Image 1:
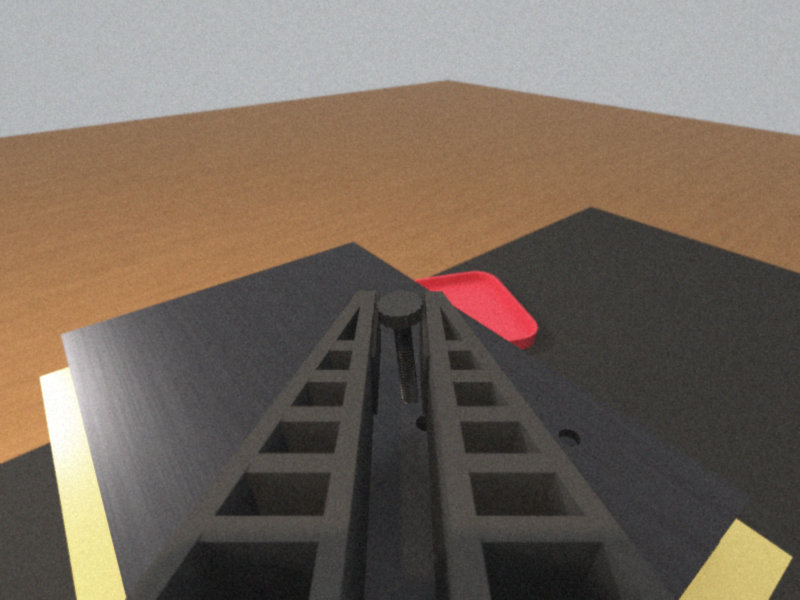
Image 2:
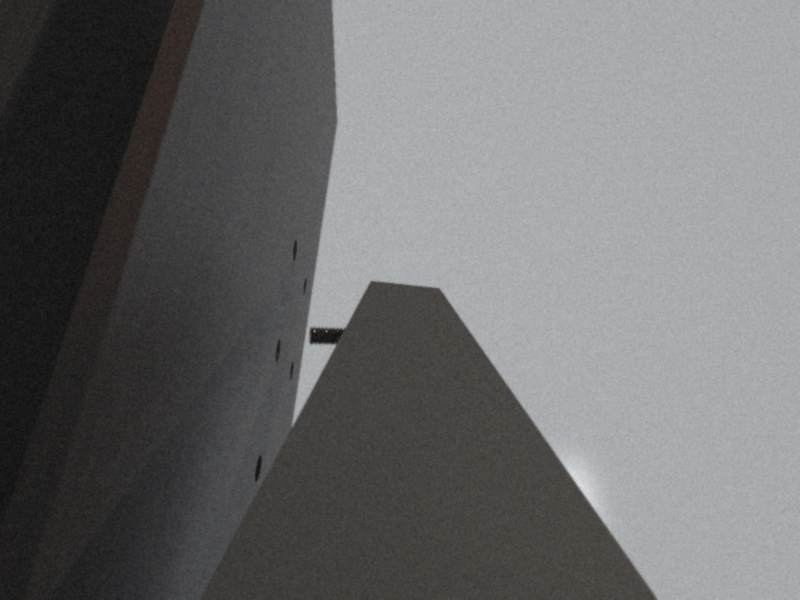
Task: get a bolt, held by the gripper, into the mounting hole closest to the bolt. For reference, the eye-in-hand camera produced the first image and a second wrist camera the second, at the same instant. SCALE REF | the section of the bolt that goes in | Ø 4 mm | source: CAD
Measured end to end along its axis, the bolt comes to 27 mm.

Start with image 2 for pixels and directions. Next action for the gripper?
Swing the bolt's back end 4° toward the bottom of the picture and 3° away from the viewer, pivoting on its tip. Shift the bolt 3.9 mm toward the bottom of the picture and 1.3 mm away from the viewer. Then slide it straight in.
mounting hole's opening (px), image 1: (426, 423)
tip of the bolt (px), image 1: (410, 399)
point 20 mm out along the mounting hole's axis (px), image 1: (428, 359)
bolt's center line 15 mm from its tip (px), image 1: (404, 349)
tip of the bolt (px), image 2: (310, 335)
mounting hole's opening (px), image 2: (278, 350)
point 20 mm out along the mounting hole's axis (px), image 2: (371, 359)
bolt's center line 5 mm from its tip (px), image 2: (334, 336)
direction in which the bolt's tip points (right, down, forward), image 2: [-1.00, -0.03, -0.02]
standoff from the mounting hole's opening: 6.6 mm
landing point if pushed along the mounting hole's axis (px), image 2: (279, 332)
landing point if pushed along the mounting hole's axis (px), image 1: (410, 418)
